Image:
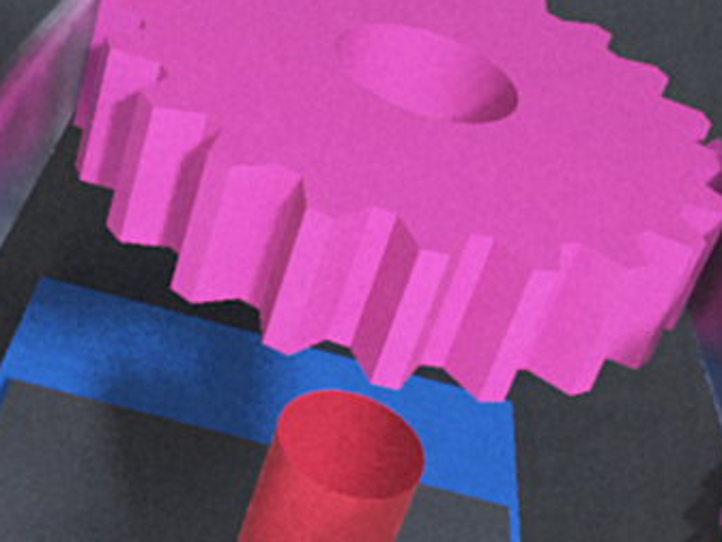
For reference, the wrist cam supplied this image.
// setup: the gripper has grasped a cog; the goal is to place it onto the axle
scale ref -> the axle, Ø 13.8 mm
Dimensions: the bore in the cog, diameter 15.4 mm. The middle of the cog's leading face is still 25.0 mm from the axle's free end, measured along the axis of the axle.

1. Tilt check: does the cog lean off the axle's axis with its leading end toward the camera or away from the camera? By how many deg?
0°
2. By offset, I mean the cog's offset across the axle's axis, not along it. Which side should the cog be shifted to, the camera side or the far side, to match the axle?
The camera side, 1.8 mm.
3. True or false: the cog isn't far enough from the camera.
False
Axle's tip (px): (351, 442)
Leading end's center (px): (386, 187)
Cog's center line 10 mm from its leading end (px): (422, 84)
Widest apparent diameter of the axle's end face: 153 px
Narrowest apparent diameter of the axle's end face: 100 px
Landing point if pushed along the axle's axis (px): (306, 412)
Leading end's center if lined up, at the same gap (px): (436, 217)
